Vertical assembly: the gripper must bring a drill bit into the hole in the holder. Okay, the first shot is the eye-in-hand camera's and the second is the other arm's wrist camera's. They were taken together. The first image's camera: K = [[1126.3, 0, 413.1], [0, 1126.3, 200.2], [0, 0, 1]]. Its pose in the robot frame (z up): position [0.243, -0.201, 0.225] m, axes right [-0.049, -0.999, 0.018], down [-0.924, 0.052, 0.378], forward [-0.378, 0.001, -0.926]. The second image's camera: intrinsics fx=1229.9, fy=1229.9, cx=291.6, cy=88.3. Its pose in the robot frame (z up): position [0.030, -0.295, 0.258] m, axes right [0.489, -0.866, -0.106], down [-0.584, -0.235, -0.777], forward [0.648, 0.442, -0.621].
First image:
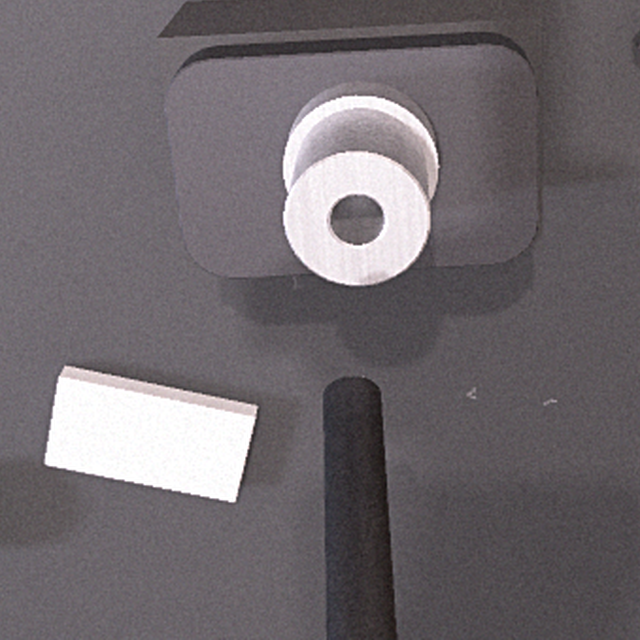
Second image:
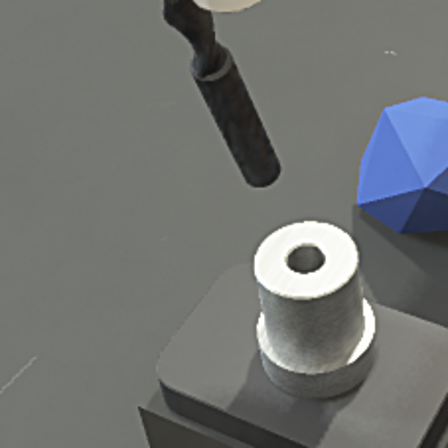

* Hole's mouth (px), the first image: (357, 221)
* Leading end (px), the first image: (351, 391)
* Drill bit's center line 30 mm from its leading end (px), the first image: (360, 610)
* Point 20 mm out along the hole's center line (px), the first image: (353, 281)
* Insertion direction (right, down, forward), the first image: [-0.02, -0.38, 0.93]
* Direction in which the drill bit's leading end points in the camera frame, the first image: [-0.07, -0.64, 0.76]
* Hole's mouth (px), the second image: (305, 258)
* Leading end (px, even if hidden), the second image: (262, 172)
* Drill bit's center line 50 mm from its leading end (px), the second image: (187, 13)
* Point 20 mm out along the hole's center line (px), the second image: (296, 188)
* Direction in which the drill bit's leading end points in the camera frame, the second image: [0.22, 0.55, 0.81]
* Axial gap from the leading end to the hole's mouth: 0.0322 m
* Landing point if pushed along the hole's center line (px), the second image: (281, 288)
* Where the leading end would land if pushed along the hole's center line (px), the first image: (358, 278)

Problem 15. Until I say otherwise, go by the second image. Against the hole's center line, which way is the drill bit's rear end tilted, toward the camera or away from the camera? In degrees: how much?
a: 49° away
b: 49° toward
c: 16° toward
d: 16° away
c

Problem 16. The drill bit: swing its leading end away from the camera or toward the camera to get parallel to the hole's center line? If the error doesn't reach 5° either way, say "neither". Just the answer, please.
Toward

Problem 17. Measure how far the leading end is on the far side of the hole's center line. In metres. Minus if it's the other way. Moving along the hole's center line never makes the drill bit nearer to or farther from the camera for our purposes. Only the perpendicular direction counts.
-0.0074

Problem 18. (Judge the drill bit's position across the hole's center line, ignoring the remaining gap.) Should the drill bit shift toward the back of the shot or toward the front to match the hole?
Toward the back

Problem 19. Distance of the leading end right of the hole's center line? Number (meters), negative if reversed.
-0.0059

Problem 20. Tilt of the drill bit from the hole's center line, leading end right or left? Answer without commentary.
Right

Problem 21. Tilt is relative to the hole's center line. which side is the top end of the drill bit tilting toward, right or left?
left

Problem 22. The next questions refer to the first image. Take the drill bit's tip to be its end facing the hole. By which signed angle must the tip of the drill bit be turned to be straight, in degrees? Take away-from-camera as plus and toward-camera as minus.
+17°
